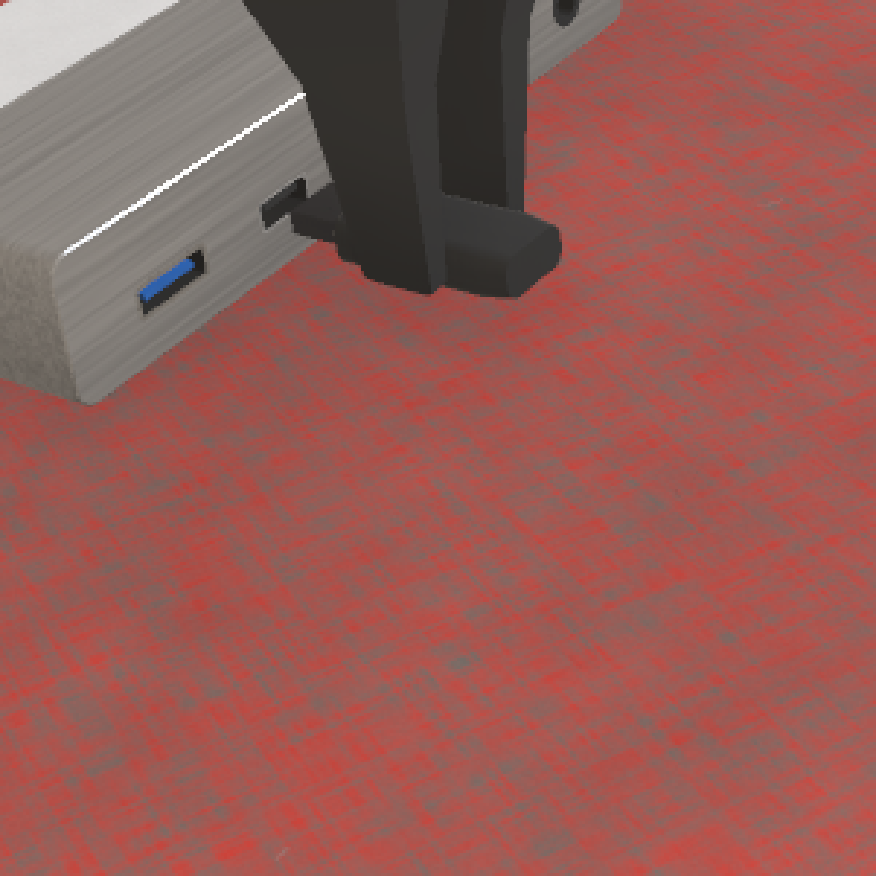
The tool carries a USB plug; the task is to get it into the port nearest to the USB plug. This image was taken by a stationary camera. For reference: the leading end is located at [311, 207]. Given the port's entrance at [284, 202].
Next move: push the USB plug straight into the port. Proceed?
Yes. It's lined up and straight, so guide it straight in.

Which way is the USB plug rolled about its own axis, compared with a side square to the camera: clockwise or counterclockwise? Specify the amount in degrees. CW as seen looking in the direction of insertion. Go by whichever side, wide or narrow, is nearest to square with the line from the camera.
35.2° counterclockwise

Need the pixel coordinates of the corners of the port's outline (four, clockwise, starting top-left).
[259, 205], [303, 174], [308, 199], [264, 231]

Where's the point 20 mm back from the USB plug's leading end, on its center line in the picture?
[401, 229]

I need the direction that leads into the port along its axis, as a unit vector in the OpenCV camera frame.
[-0.81, -0.22, 0.54]

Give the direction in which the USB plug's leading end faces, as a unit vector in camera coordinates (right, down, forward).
[-0.81, -0.22, 0.54]

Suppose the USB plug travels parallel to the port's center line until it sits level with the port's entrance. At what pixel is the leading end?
[284, 200]

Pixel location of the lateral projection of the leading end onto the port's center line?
[310, 209]
